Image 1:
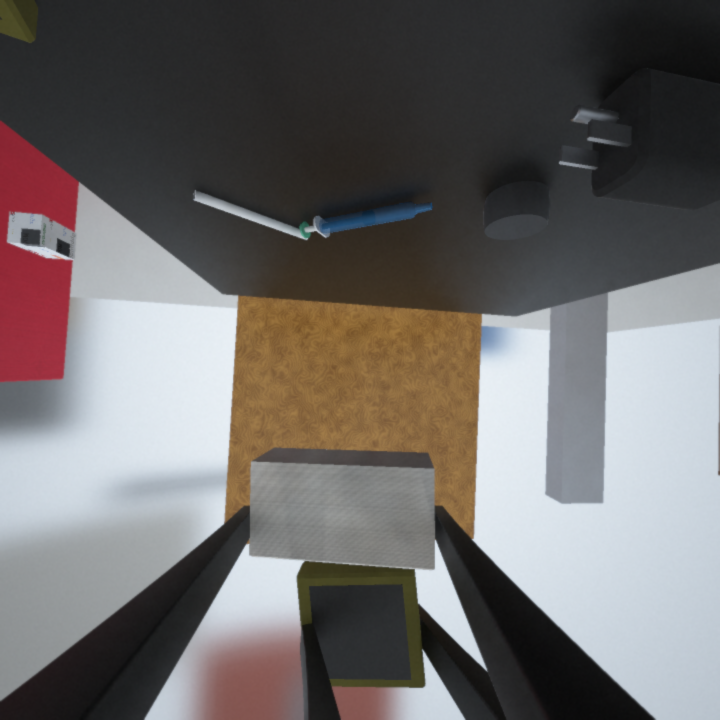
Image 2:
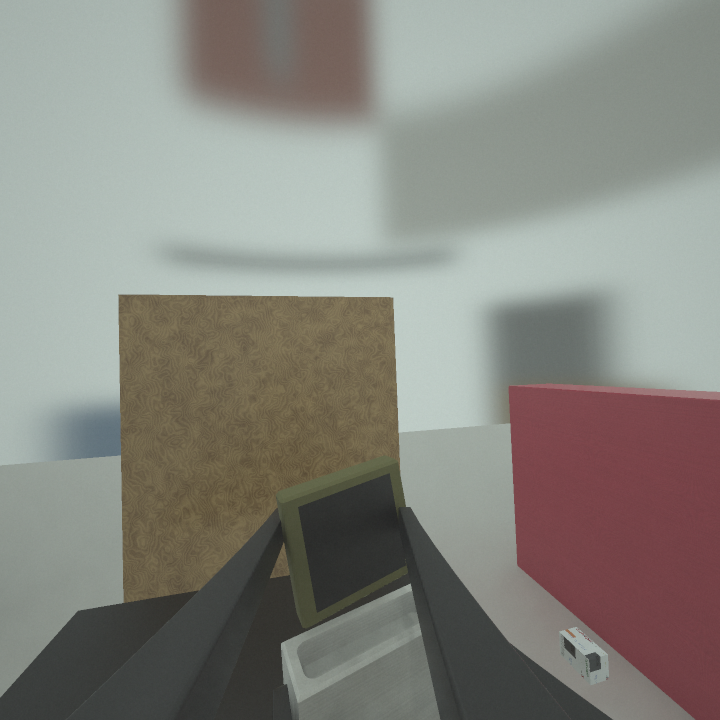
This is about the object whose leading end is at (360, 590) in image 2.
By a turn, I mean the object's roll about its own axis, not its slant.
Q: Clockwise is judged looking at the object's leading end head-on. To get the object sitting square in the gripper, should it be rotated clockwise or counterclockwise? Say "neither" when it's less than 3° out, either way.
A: Counterclockwise

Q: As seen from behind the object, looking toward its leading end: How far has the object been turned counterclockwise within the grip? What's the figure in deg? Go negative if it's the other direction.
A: +26

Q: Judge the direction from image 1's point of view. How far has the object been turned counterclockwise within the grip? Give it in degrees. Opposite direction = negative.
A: -26
